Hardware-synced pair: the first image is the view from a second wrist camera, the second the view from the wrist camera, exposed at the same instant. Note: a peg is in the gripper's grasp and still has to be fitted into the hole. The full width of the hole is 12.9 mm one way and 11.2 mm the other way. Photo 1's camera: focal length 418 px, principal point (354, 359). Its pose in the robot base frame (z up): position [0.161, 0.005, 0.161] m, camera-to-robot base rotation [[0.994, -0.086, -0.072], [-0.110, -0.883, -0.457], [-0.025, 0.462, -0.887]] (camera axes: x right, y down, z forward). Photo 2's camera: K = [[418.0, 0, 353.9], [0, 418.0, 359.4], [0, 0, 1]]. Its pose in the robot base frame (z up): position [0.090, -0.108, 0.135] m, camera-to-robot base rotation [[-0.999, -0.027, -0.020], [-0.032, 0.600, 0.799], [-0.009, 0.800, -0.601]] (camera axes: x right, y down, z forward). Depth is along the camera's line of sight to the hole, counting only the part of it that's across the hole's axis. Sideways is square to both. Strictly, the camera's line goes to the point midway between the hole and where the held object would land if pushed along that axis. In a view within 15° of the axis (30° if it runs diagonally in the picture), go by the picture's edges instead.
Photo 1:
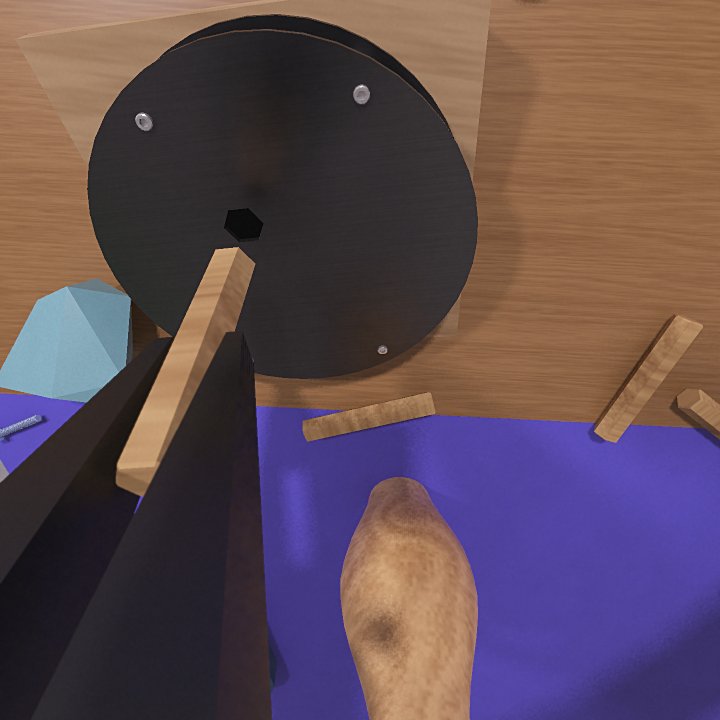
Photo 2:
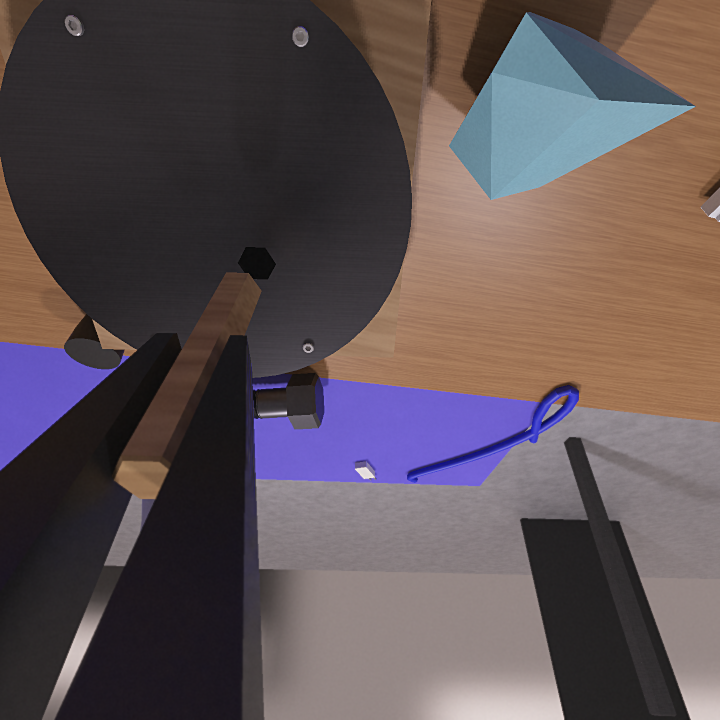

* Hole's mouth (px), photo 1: (243, 225)
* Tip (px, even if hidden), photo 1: (233, 264)
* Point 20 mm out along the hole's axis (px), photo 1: (231, 262)
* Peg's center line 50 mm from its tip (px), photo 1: (182, 400)
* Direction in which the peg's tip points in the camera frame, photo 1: [-0.01, -0.69, 0.72]
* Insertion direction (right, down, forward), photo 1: [-0.01, -0.74, 0.68]
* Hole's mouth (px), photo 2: (256, 263)
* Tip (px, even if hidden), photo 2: (240, 289)
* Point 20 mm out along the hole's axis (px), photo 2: (243, 287)
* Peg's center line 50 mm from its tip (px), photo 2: (184, 406)
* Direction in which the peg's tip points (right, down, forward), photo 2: [0.00, -0.60, 0.80]
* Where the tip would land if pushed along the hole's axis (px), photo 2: (254, 263)
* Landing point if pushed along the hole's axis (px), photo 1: (246, 225)
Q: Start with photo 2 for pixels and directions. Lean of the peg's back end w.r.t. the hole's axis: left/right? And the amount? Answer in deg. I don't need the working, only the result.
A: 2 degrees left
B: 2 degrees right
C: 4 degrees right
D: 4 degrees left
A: B
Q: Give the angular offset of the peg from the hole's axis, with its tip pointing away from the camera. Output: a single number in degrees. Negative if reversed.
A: -3
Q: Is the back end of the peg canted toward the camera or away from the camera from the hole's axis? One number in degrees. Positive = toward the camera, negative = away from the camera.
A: -3
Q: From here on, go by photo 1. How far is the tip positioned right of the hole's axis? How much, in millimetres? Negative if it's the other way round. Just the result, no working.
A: 0.6
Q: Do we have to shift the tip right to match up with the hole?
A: No
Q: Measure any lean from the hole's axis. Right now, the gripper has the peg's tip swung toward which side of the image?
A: Right
